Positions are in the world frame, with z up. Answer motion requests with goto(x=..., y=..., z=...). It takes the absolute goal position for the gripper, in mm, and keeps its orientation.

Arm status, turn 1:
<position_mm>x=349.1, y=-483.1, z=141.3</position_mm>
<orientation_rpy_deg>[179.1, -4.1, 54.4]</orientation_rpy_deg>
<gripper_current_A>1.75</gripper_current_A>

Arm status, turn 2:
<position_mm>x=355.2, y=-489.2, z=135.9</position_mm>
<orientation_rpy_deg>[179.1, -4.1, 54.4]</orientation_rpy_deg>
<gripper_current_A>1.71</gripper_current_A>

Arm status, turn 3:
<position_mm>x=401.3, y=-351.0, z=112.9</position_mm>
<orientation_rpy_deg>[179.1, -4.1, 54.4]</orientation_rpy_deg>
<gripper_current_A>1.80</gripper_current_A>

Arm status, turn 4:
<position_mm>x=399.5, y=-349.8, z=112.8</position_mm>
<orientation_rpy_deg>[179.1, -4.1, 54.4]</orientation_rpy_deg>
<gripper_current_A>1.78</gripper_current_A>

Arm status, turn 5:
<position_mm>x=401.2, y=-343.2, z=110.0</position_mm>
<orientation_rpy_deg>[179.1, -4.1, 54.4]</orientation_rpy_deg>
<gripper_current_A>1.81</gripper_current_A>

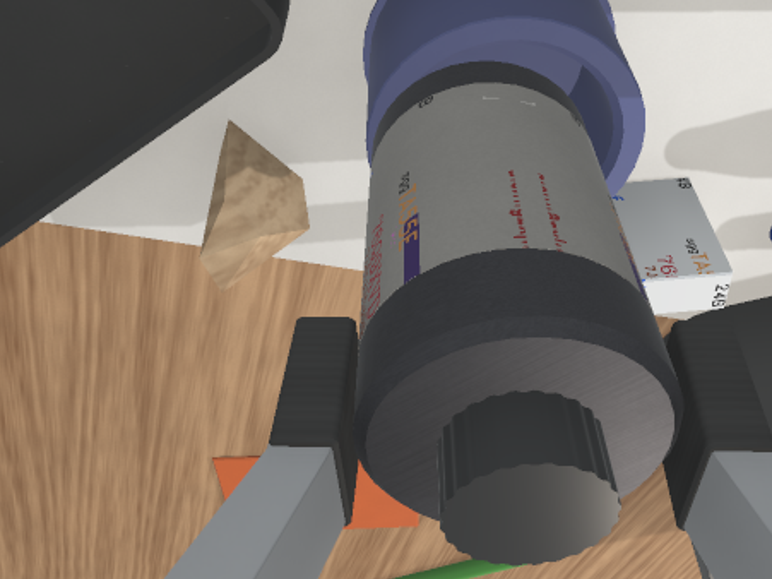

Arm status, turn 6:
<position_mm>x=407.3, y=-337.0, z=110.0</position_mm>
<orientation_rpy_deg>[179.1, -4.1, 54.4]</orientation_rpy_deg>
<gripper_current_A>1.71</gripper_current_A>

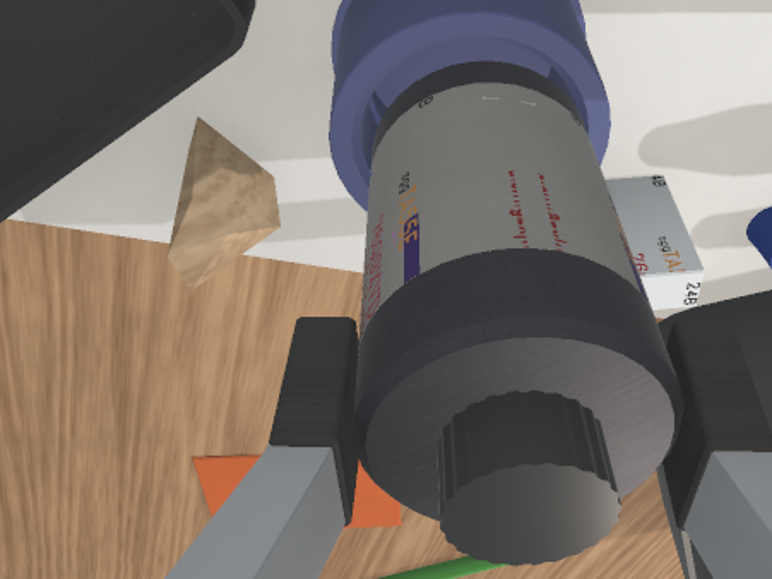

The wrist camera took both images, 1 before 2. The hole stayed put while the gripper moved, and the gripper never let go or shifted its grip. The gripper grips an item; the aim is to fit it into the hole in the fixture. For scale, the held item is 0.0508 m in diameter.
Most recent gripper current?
1.71 A
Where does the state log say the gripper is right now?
x=407.3, y=-337.0, z=110.0
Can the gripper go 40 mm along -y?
goto(x=407.3, y=-377.0, z=110.0)
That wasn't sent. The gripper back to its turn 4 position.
goto(x=399.5, y=-349.8, z=112.8)
